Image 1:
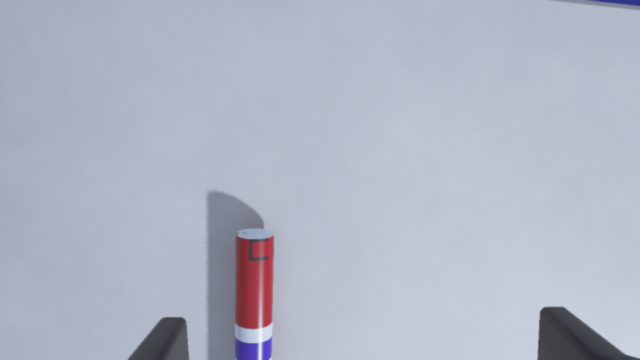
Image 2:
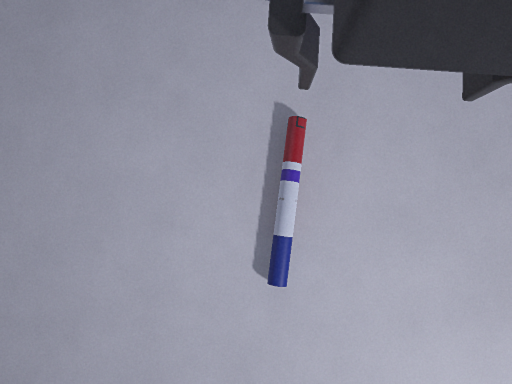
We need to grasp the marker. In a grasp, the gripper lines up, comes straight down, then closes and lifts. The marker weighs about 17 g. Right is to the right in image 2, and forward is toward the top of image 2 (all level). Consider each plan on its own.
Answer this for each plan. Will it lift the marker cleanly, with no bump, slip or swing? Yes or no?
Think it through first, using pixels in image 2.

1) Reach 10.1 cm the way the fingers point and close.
Open fingertips: [290, 124] and [387, 131]
Their height above the table: 0.4 cm
Way in: a finger hits the marker at [291, 132].
Answer: No

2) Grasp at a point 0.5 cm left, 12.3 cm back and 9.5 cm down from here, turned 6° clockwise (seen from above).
Open fingertips: [286, 264] and [388, 283]
Their height above the table: 1.0 cm
Way in: a finger hits the marker at [278, 278].
Answer: No
